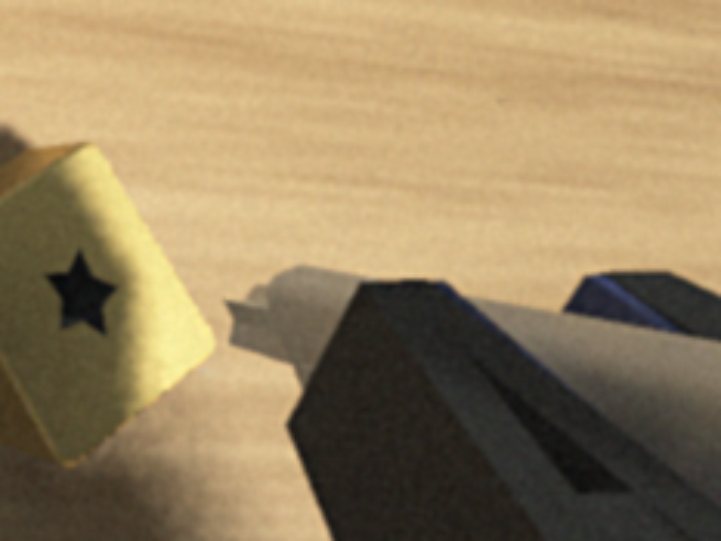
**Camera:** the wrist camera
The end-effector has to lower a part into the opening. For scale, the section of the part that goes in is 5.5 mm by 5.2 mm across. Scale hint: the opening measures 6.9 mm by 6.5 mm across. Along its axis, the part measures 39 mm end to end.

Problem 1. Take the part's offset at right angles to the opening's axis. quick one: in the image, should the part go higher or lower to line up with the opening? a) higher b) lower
a
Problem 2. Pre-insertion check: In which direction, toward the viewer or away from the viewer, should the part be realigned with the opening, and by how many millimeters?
Toward the viewer, 5.3 mm
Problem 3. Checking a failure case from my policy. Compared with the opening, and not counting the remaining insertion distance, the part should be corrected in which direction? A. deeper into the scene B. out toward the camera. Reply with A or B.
B
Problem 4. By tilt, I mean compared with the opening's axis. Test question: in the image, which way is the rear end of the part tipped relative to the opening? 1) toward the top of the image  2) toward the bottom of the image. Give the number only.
2
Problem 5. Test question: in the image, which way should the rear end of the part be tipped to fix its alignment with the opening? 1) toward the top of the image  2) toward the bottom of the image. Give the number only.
1
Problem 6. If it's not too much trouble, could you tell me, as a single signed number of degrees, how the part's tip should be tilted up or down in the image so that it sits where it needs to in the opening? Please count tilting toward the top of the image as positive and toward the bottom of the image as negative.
-9°
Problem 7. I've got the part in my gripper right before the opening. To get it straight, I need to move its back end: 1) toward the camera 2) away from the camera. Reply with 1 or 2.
2
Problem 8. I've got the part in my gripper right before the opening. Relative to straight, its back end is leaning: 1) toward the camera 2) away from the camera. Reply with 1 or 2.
1
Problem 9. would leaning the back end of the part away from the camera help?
yes
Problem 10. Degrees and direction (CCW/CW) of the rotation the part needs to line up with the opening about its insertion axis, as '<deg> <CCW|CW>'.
8 CCW
